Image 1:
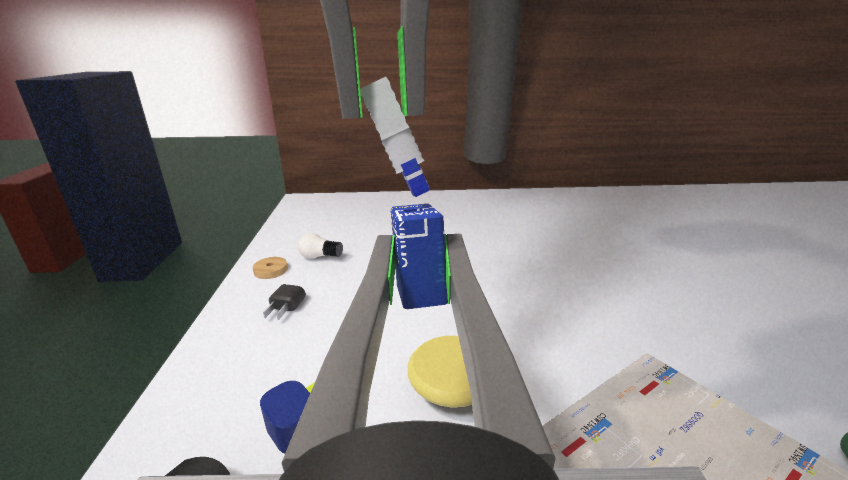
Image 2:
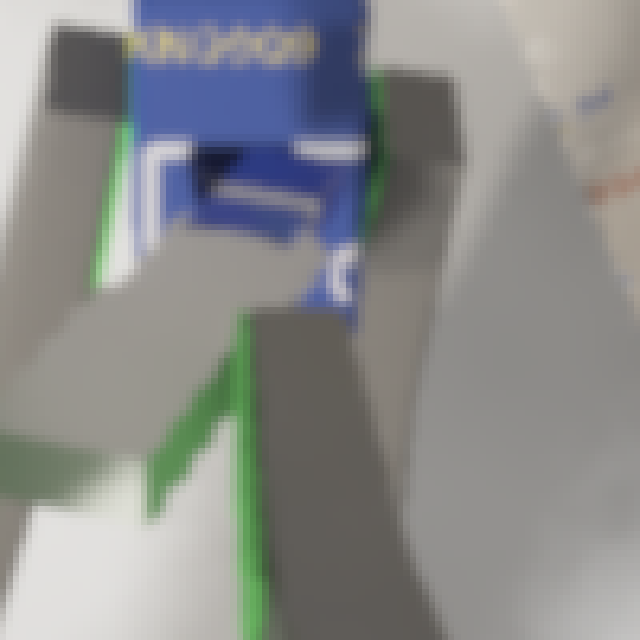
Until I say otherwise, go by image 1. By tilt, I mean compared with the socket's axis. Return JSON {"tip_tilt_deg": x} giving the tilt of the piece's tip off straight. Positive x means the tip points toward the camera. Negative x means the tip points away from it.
{"tip_tilt_deg": -6}

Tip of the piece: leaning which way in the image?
Right

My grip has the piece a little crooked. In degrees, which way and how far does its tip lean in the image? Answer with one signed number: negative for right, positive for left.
-20°

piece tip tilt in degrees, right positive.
20

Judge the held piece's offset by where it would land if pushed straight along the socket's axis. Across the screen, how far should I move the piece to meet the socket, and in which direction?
4.0 mm to the left

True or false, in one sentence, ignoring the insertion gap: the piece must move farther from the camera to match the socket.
False, it must not move farther from the camera.

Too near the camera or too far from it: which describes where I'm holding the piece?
Too far from it.

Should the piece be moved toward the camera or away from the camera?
toward the camera
